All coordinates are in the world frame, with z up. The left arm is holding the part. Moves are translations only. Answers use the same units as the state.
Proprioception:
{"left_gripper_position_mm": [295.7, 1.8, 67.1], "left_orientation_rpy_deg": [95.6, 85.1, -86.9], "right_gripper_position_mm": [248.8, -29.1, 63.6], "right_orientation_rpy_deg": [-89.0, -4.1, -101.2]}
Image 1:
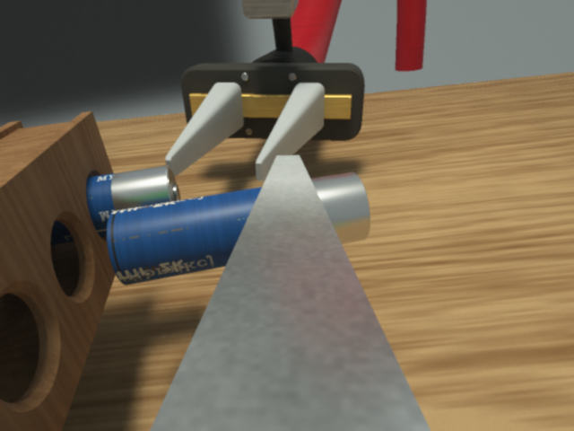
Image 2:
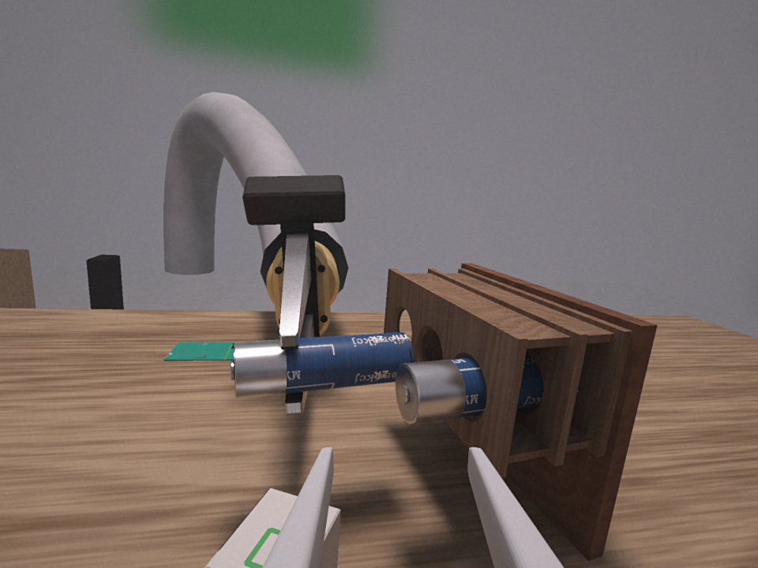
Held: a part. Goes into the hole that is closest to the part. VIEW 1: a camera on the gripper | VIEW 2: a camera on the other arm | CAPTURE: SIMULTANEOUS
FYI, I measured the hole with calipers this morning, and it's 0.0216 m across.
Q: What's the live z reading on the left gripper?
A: 67.1 mm
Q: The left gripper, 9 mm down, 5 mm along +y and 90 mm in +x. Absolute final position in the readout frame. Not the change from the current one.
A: [385.7, 6.8, 58.1]
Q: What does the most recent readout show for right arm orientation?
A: [-89.0, -4.1, -101.2]
